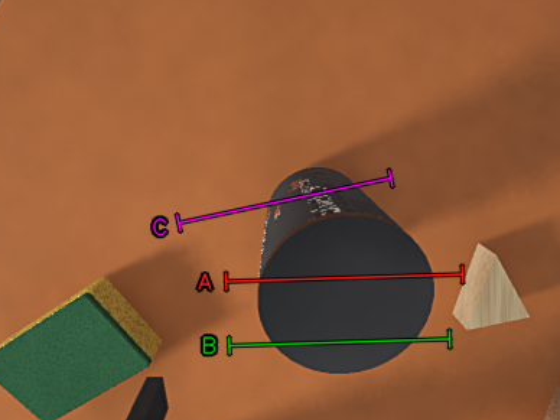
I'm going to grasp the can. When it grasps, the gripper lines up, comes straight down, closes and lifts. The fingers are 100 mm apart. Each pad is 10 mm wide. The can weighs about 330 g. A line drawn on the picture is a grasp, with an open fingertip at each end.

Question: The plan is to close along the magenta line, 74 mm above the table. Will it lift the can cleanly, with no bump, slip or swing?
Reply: No.
